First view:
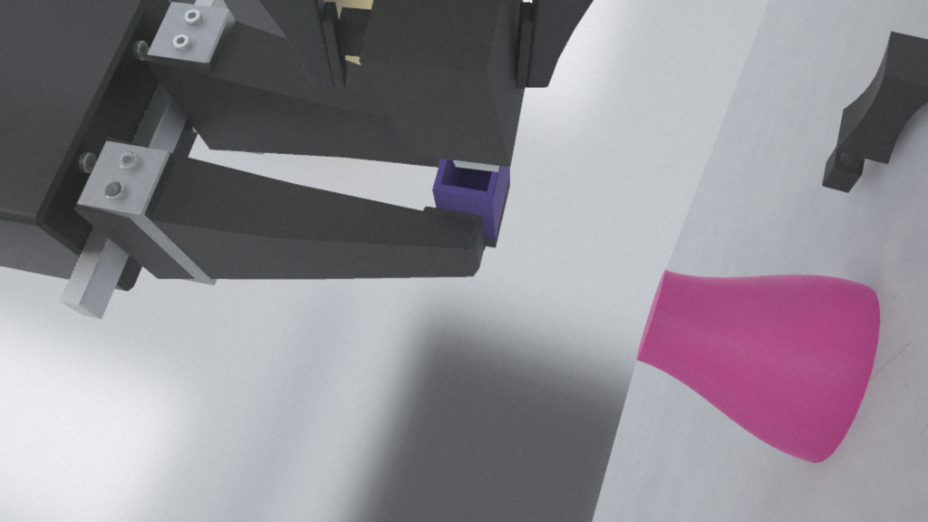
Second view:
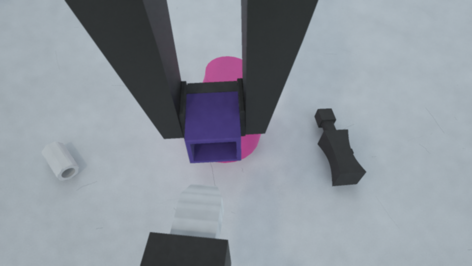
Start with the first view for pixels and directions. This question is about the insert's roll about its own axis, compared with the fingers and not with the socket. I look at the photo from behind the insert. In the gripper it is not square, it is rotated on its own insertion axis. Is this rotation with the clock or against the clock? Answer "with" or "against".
with
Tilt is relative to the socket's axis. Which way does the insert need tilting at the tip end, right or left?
Left
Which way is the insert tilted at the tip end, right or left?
Right
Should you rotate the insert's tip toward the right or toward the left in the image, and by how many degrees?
Toward the left, 6°
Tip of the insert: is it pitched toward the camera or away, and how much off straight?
Away, 8°
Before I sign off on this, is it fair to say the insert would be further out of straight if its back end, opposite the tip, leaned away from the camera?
No
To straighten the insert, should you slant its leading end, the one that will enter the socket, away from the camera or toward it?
toward
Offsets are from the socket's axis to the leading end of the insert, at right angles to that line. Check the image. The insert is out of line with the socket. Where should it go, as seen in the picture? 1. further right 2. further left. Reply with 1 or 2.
2
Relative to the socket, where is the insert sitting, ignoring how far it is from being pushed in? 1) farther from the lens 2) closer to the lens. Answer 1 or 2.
2
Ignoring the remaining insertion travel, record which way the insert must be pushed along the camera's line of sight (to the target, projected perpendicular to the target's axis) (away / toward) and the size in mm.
Away, 4.8 mm
